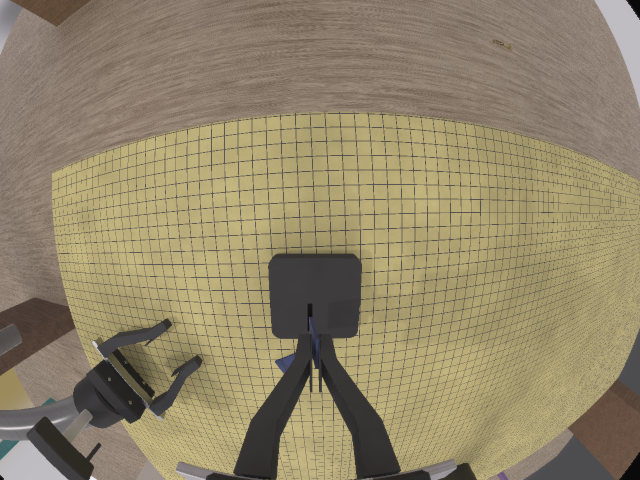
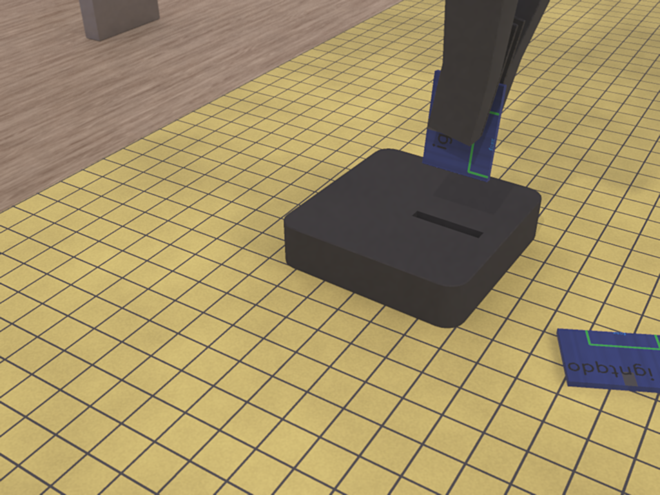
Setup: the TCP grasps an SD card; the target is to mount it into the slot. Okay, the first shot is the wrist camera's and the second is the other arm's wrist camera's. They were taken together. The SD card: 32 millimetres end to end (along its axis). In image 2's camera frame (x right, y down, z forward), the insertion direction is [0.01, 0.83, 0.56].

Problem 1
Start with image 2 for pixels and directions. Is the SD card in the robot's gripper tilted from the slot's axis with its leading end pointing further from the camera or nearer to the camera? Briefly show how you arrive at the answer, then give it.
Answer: If it were straight, the SD card would be seen about 62° from end-on
It's seen about 69° from end-on
Its back end leans 69 - 62 = 7° further from the camera, so its leading end points nearer to the camera
Answer: nearer
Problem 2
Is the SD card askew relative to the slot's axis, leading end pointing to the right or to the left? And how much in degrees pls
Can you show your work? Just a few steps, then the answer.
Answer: Leading end at (455, 171)
10 mm back along its center line: (459, 143)
If it were straight, that would be at (457, 144)
The difference has a component of 1.7 px to the right
At about 3.09 px/mm, that's 1.7 / 3.09 = 0.6 mm
Its back end leans asin(0.6 / 10) = 3° that way, so its leading end points to the left
Answer: left, 3°
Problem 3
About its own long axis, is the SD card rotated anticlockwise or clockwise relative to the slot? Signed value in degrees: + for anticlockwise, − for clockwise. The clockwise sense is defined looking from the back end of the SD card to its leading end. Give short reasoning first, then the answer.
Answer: Across its leading end, its midline runs from (423, 162) to (488, 181)
Matched to the slot, that would run from (423, 162) to (488, 181)
So it's rolled about 0°
Answer: 0
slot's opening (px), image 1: (309, 317)
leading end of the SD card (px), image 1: (310, 330)
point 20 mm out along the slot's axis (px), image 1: (309, 329)
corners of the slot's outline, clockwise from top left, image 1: (307, 303), (312, 303), (312, 331), (307, 331)
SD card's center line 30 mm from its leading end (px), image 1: (316, 353)
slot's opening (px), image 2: (447, 224)
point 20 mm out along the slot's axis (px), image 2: (451, 173)
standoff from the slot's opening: 20.5 mm
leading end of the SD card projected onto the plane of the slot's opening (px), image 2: (450, 223)
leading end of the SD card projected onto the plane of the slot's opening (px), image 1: (310, 318)
